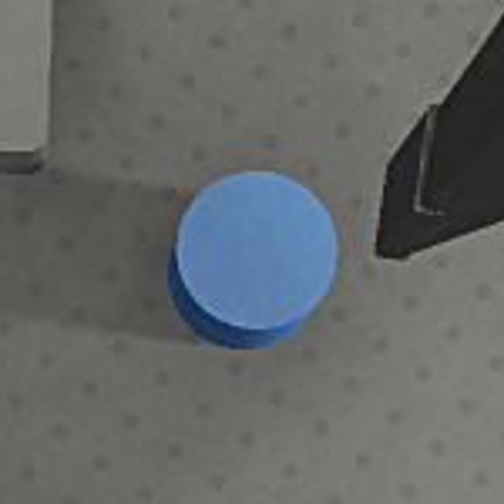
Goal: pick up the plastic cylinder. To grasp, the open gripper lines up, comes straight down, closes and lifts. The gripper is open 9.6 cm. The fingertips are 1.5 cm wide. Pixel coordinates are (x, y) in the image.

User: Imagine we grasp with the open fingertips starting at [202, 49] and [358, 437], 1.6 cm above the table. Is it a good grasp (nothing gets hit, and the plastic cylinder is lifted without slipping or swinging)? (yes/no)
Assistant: yes
